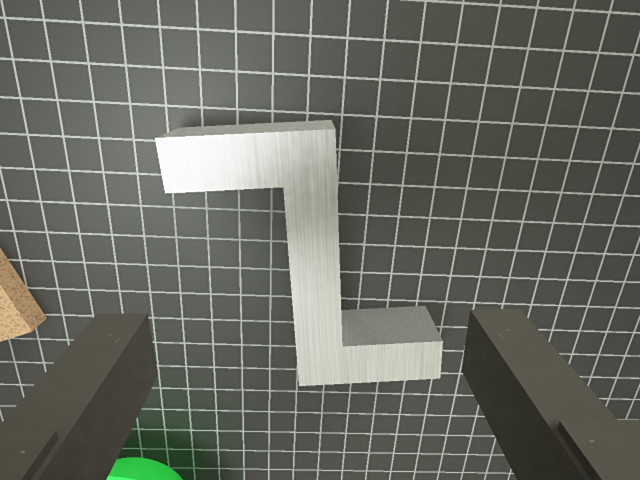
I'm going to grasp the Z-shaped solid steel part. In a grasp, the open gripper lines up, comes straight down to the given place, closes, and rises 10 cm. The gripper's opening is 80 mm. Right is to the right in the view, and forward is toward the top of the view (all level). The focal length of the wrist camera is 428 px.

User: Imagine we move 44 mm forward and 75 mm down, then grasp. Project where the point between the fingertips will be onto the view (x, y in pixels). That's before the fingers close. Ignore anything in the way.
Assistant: [307, 128]

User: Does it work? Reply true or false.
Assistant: false
